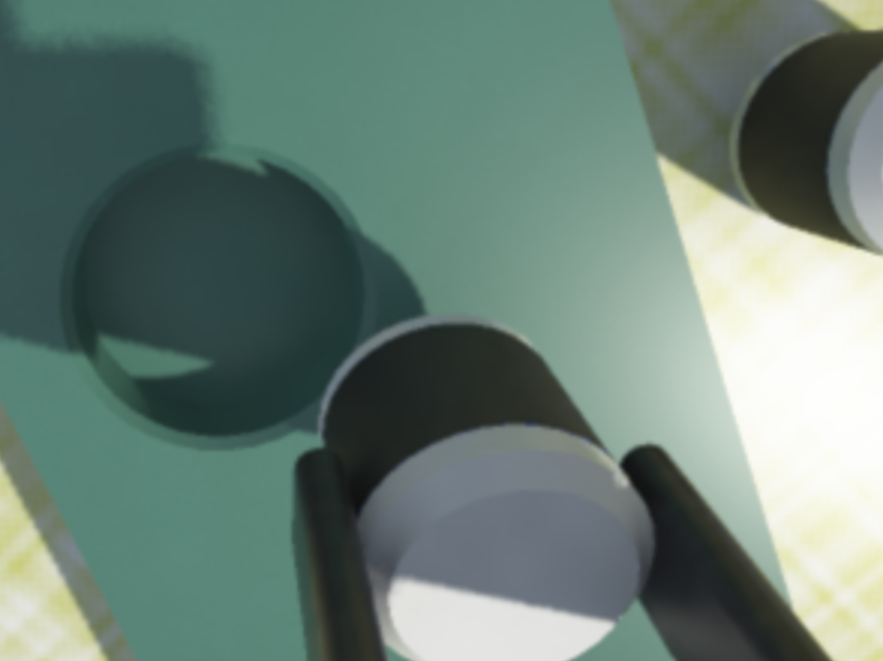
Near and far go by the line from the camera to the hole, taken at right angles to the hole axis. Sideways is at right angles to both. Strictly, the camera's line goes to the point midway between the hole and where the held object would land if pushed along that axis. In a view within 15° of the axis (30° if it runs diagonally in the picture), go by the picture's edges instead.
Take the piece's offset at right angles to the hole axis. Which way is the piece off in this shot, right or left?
It's off to the right.
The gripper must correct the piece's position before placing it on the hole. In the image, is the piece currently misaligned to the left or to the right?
To the right
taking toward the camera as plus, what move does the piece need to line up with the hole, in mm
+14.7 mm
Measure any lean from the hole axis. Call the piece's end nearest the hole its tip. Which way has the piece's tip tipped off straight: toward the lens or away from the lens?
Toward the lens, by 11.4°.
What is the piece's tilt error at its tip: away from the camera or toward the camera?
The tip is off by 11.4° toward the camera.
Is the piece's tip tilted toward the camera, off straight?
Yes.
